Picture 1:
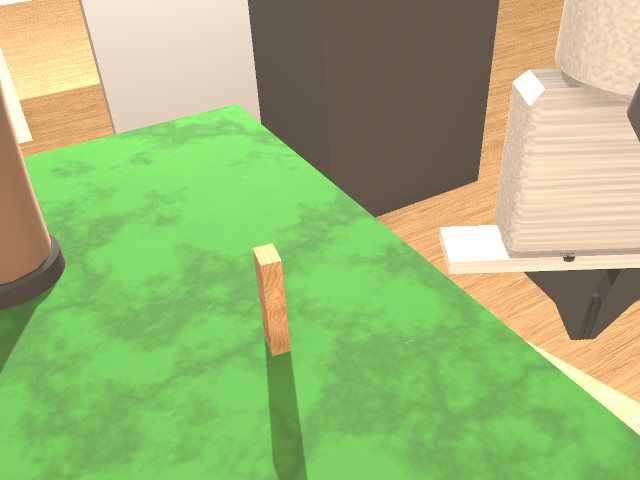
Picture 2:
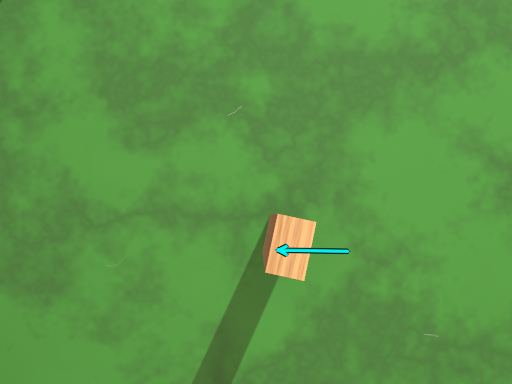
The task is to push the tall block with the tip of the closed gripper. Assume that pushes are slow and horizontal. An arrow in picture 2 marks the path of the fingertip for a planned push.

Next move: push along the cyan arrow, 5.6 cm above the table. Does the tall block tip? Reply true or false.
true
